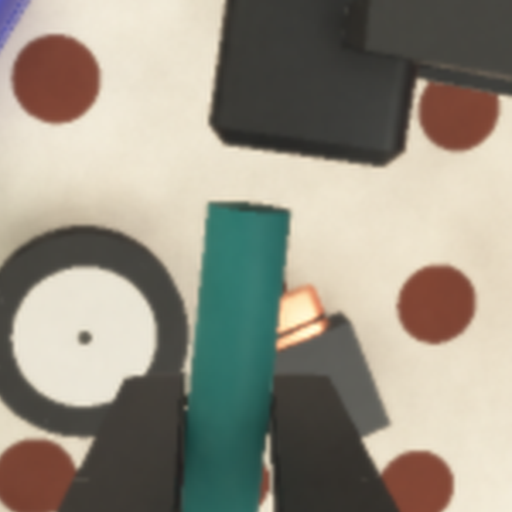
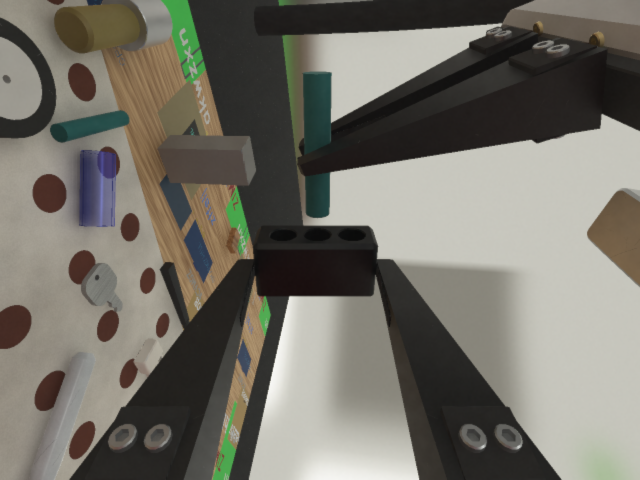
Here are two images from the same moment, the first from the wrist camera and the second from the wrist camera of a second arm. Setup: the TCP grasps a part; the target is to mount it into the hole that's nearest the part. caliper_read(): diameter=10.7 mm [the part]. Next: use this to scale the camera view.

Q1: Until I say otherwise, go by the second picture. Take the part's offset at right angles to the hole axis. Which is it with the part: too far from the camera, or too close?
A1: Too far from the camera, 4.5 mm.

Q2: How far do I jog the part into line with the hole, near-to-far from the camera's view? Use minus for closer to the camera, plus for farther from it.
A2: -4.5 mm

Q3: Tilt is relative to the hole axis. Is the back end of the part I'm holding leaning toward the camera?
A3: Yes.

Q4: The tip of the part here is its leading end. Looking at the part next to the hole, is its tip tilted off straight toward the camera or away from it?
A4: Its tip is tilted off away from the camera.

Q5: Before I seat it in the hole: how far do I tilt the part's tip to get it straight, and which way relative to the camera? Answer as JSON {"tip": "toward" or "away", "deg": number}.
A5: {"tip": "toward", "deg": 2}
